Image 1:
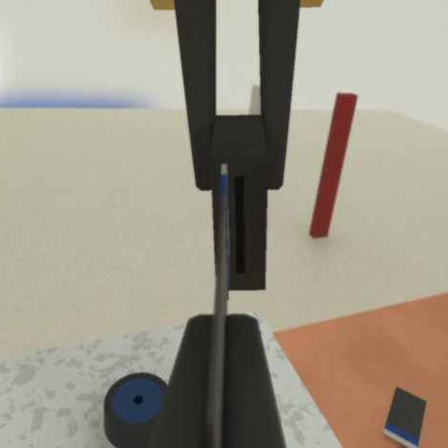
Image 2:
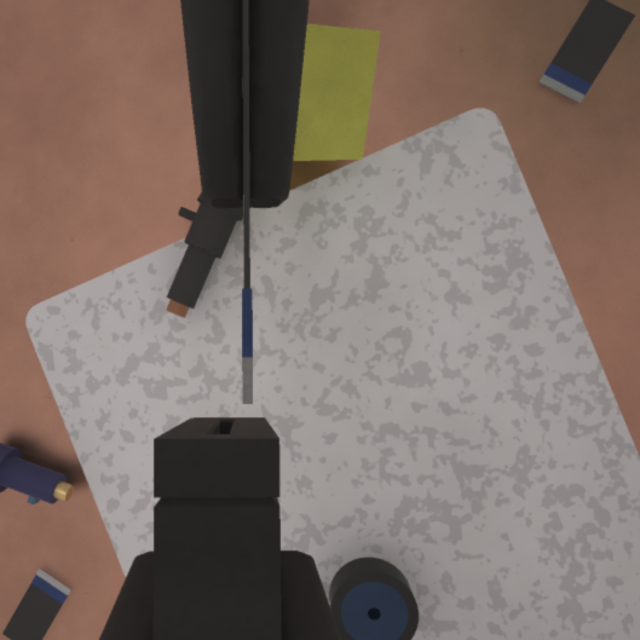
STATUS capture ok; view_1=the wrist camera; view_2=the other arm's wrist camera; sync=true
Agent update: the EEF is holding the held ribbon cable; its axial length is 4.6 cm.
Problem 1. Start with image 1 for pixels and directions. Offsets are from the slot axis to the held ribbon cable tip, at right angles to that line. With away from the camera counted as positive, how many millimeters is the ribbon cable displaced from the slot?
-4.6 mm

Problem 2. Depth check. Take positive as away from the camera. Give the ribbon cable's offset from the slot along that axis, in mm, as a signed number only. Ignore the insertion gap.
-4.6

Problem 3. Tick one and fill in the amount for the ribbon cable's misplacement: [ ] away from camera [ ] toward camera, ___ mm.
Toward camera, 4.6 mm

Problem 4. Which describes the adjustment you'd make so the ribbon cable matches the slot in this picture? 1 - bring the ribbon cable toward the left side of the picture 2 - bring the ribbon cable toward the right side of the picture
2
